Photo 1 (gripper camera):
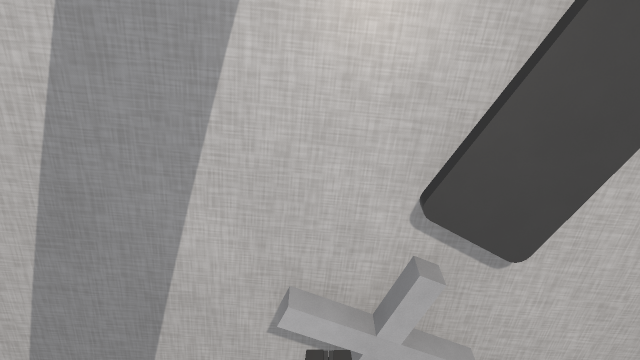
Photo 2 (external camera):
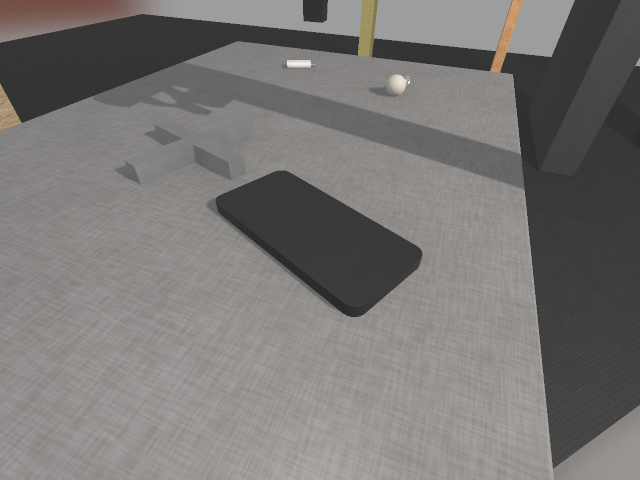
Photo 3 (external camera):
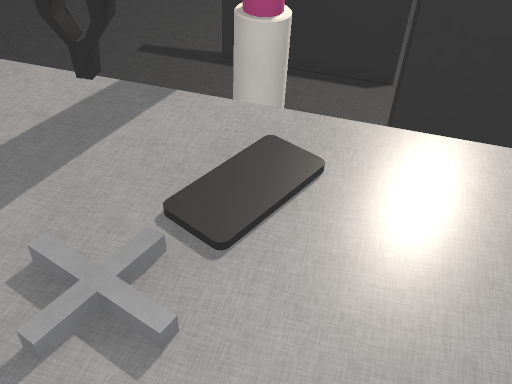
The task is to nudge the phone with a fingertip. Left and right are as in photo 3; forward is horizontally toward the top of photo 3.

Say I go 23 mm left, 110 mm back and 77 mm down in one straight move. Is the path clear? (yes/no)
yes
